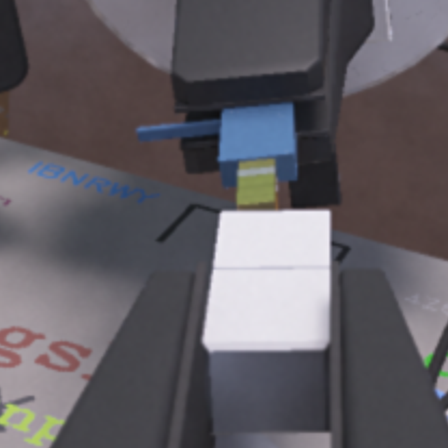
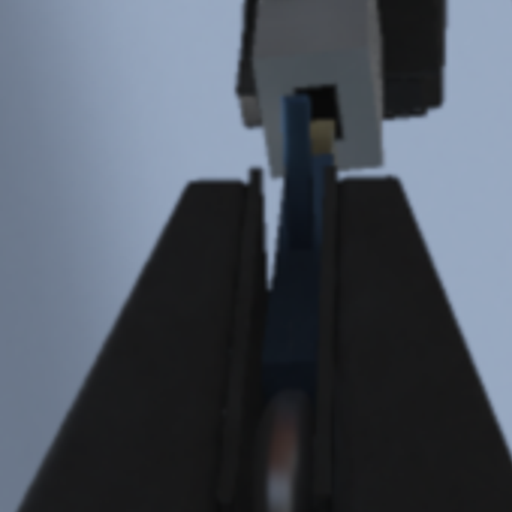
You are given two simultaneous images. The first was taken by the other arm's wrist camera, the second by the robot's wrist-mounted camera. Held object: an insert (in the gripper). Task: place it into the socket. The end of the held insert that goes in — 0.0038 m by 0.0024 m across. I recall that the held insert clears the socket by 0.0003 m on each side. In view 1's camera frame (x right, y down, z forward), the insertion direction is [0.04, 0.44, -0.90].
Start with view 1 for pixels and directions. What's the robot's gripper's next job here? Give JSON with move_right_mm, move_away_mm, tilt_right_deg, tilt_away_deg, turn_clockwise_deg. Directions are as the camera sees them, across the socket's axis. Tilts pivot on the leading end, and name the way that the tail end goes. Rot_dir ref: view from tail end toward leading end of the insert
{"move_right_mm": 2.1, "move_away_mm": -0.6, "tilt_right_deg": 2, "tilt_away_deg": 1, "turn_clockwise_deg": -5}
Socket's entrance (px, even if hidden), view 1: (276, 253)
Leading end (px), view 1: (257, 213)
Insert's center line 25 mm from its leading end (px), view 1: (259, 114)
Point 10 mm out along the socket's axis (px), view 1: (279, 207)
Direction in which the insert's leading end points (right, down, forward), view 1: [0.07, 0.45, -0.89]
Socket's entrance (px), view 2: (318, 114)
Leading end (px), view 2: (318, 144)
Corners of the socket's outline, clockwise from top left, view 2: (295, 90), (334, 85), (341, 137), (303, 141)
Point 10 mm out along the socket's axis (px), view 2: (316, 176)
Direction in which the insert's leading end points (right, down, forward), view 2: [0.00, -0.43, 0.90]
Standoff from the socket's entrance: 9.5 mm
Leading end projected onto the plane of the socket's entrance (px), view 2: (320, 86)
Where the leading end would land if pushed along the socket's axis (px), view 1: (253, 257)
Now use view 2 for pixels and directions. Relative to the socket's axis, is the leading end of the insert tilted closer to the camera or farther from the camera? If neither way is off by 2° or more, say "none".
none
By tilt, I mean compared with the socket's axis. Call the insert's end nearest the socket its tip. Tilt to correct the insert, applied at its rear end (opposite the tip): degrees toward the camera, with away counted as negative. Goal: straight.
-2°
